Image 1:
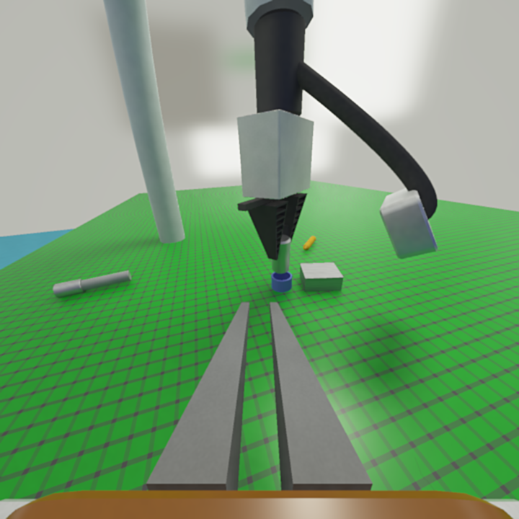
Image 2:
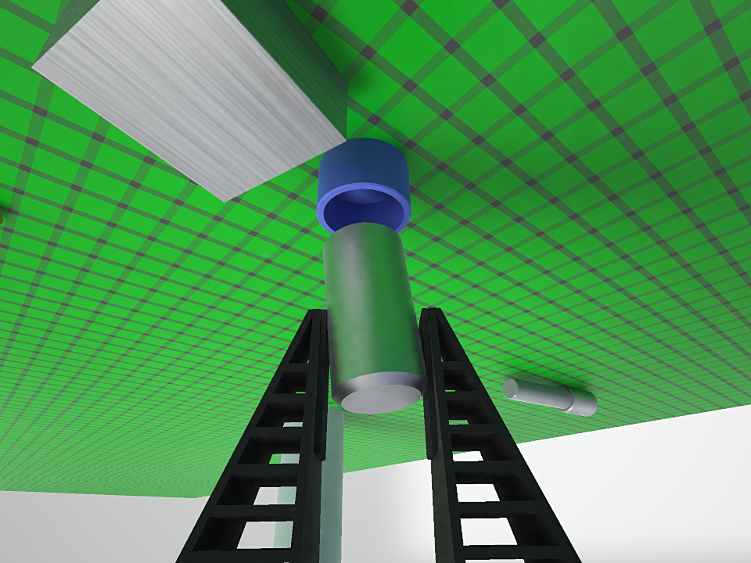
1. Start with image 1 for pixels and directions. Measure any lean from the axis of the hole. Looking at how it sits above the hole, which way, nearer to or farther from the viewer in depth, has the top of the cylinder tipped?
Toward the viewer
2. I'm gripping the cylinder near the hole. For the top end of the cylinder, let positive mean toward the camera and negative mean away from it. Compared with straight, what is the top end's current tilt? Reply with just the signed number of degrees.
7
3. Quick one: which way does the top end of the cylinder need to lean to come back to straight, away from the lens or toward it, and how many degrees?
Away from the lens, 7°
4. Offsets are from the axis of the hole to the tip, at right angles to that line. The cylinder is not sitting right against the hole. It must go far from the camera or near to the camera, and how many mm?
Near to the camera, by 1.4 mm.
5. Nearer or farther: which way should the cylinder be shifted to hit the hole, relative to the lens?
Nearer
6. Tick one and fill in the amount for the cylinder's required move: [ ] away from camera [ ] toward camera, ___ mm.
Toward camera, 1.4 mm
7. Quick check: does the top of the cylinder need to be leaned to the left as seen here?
Yes.
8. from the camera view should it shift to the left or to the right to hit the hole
to the right
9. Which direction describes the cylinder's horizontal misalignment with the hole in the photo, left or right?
Left
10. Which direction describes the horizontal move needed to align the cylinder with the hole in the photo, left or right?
Right
